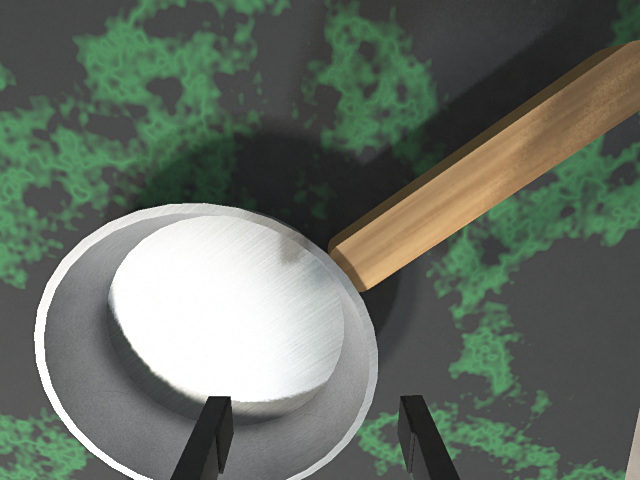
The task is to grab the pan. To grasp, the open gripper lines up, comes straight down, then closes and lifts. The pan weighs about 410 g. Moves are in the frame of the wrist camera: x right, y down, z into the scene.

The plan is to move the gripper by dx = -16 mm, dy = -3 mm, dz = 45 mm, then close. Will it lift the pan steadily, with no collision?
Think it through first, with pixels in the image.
Open fingertips: [221, 365] and [346, 365]
Their height above the table: 13 mm
Way in: a finger hits the pan at [357, 411].
Answer: No.

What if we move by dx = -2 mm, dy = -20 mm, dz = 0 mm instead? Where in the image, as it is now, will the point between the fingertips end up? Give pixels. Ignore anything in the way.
[310, 359]

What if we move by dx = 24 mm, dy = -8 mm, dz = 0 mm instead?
[382, 391]
